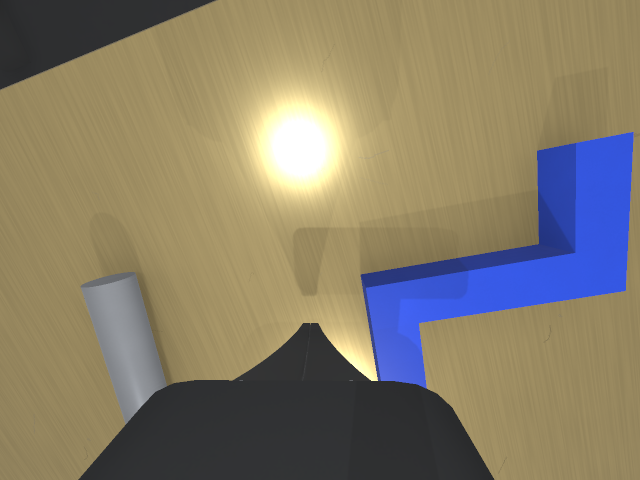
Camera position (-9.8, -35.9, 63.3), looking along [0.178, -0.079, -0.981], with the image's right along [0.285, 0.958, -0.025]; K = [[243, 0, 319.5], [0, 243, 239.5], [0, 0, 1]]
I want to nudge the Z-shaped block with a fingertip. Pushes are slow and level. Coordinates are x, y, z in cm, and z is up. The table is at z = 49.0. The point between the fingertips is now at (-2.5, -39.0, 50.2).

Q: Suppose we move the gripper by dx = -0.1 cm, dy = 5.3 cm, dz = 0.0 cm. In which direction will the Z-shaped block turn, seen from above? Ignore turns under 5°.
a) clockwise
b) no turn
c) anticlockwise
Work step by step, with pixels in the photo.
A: The push goes from (310, 327) to (398, 303).
In the photo, it goes mostly right.
The center of mass is at (481, 282).
The push's line passes through the center of mass.
Pushing right, through the center of mass, slides it with almost no turn.
Answer: b

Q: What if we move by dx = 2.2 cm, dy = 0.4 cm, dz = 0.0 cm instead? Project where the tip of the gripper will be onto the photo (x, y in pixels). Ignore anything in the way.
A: (327, 357)

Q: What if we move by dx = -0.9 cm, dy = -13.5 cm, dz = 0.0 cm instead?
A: (101, 367)
